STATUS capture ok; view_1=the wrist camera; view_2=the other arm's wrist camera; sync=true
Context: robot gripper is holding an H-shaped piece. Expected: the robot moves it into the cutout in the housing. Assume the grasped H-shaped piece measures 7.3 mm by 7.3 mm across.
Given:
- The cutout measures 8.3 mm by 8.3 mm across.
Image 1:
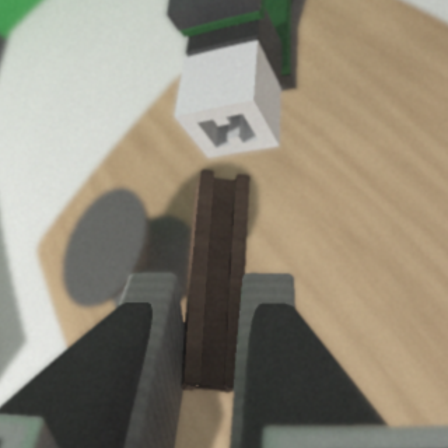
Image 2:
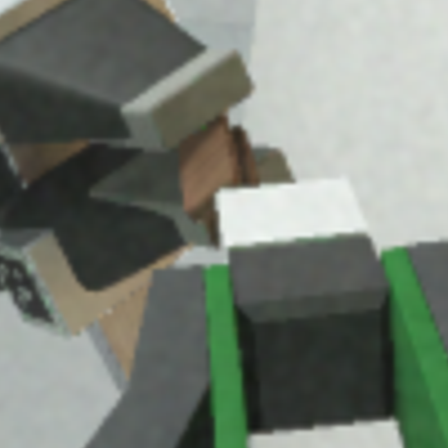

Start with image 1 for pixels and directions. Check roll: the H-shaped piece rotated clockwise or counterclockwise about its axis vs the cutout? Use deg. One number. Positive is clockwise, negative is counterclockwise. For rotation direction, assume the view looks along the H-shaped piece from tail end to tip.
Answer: 32
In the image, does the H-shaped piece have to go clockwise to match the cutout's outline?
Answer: No.
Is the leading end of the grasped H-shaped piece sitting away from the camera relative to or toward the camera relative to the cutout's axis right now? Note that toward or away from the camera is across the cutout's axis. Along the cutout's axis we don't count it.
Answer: Toward
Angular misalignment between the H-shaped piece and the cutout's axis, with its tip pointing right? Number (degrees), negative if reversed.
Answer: 0
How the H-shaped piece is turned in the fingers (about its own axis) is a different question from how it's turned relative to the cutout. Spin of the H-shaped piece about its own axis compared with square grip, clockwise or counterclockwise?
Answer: Clockwise
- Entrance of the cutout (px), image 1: (228, 131)
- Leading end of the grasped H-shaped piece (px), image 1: (222, 181)
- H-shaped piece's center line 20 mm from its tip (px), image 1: (213, 308)
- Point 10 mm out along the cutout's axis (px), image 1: (224, 180)
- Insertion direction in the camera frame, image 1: [0.02, -0.98, 0.21]
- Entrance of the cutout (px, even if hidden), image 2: (286, 243)
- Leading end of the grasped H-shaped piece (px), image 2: (227, 217)
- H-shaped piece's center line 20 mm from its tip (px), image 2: (216, 157)
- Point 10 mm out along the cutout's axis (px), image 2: (276, 207)
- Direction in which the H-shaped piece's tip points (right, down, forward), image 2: [0.05, 0.41, -0.91]
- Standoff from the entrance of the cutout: 13.8 mm
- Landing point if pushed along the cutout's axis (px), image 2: (236, 267)
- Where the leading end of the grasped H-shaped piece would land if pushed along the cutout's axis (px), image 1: (228, 110)
